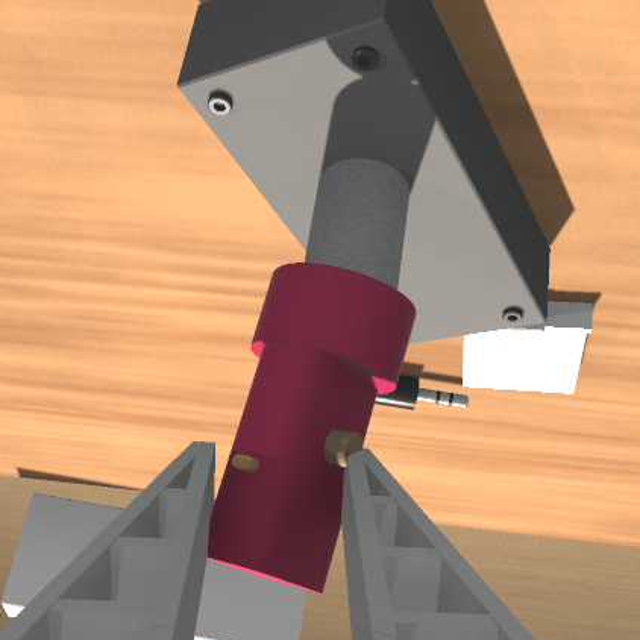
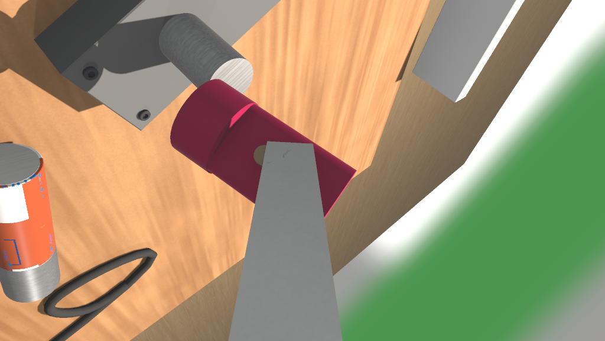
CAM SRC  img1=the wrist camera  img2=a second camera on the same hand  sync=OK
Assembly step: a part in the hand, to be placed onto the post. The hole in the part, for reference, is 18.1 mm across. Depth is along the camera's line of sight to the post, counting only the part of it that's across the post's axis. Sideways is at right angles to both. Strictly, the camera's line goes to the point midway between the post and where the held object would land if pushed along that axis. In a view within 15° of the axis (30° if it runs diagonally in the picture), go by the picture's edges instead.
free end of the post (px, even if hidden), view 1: [344, 315]
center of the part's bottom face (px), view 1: [344, 293]
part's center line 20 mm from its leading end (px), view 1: [308, 416]
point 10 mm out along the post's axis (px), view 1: [337, 365]
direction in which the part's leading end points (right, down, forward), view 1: [0.28, -0.95, 0.16]
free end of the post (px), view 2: [231, 82]
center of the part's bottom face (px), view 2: [198, 114]
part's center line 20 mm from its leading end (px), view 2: [256, 154]
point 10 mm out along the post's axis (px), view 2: [251, 101]
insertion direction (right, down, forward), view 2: [-0.66, -0.63, 0.40]
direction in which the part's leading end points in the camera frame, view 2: [-0.82, -0.56, 0.13]
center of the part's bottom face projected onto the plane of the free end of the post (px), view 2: [185, 101]
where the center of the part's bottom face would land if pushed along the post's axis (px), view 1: [349, 259]

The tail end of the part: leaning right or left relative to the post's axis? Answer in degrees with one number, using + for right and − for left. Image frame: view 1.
-7

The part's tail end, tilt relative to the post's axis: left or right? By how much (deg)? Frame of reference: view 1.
7 deg left

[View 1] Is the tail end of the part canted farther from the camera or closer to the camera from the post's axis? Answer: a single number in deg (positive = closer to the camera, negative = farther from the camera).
-17

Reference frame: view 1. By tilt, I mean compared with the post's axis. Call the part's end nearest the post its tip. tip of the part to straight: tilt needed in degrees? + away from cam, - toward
+17°

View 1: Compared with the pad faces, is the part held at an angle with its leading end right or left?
right

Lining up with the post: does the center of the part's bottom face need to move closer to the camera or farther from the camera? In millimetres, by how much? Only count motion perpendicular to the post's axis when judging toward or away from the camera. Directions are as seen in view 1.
15.5 mm farther

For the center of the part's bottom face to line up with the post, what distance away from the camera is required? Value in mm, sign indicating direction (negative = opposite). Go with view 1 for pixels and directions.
15.5
